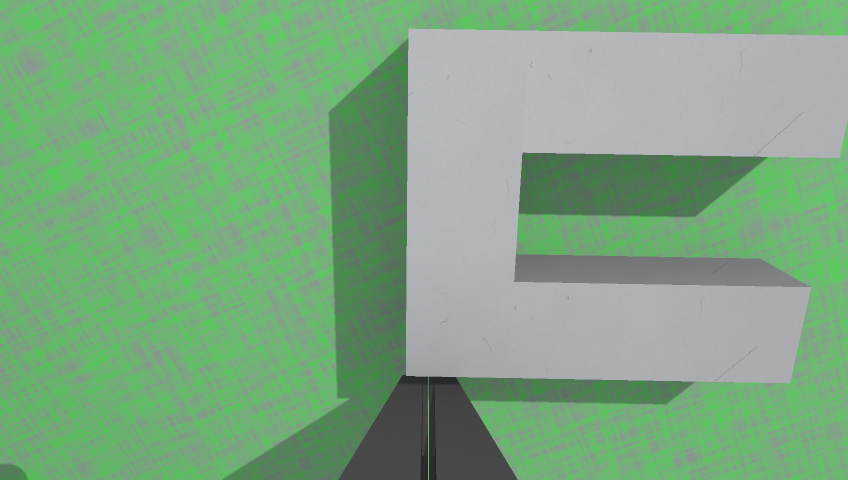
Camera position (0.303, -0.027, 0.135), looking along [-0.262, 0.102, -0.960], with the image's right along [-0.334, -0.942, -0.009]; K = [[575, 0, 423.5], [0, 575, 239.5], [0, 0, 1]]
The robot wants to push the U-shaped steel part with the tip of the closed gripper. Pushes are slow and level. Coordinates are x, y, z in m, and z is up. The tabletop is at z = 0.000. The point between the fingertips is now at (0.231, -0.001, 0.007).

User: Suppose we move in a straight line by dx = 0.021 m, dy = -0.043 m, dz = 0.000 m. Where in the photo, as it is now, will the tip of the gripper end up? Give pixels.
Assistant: (573, 262)

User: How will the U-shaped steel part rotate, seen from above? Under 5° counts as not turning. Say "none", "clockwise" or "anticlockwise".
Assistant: none

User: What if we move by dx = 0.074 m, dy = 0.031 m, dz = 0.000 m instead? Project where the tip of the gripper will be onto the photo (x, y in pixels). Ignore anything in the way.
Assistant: (189, 154)
